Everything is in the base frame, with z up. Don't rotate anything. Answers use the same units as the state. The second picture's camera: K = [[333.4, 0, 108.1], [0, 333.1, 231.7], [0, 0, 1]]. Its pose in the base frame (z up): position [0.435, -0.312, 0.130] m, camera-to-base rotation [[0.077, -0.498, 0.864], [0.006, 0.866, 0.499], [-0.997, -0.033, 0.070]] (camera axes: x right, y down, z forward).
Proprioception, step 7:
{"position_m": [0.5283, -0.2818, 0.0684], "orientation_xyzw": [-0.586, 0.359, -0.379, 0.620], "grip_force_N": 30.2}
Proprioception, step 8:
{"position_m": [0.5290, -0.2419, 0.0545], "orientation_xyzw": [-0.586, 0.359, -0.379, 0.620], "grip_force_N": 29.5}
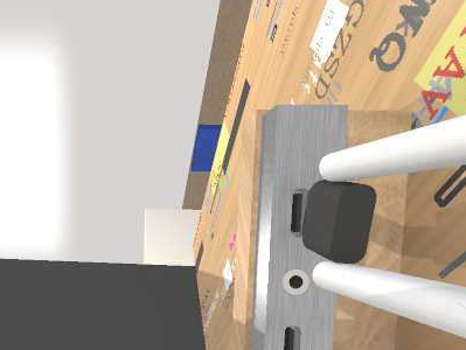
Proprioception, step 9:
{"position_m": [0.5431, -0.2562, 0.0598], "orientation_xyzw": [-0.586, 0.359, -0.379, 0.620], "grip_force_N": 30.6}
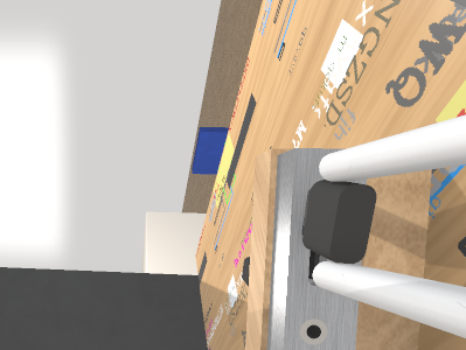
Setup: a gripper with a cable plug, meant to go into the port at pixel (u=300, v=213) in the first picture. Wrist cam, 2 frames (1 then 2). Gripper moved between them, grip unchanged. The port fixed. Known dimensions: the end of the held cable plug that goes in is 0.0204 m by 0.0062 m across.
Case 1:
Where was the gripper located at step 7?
[0.5283, -0.2818, 0.0684]
